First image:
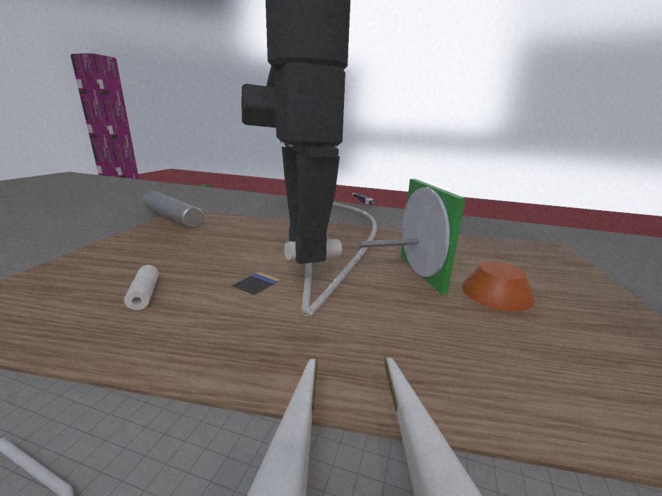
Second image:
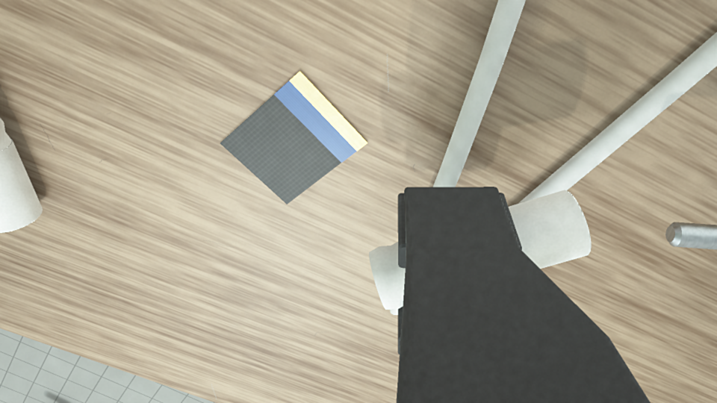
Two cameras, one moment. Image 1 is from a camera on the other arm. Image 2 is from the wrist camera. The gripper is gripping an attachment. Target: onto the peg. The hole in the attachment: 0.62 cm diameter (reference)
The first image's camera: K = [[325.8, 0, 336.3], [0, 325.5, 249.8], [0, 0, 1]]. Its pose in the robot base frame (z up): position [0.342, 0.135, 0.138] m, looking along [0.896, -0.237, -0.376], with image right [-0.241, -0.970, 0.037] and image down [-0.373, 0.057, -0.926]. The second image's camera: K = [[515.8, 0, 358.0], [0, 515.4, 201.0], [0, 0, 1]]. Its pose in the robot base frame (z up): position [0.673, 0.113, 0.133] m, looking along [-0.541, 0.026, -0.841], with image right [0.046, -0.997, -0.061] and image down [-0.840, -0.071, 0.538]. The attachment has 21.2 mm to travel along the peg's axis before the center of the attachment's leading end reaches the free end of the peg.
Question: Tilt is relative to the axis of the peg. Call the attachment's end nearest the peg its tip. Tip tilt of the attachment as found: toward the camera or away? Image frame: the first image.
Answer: As found, the tip is tilted 22° away from the camera.

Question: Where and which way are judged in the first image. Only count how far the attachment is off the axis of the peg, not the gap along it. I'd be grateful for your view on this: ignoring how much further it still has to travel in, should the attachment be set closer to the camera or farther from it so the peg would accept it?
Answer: closer
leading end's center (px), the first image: (337, 247)
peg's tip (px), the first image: (359, 244)
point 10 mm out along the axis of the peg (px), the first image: (349, 245)
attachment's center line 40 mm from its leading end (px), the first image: (297, 250)
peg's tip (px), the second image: (670, 233)
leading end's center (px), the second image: (575, 222)
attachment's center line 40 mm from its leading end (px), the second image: (413, 270)
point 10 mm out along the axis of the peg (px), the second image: (626, 230)
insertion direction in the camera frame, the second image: [1.00, 0.07, -0.03]
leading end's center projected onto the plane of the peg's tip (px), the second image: (666, 228)
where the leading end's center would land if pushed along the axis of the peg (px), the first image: (359, 246)

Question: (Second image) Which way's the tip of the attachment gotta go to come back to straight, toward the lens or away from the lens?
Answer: Away

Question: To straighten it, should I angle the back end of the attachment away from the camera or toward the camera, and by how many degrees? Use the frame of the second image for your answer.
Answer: Toward the camera, 5 degrees
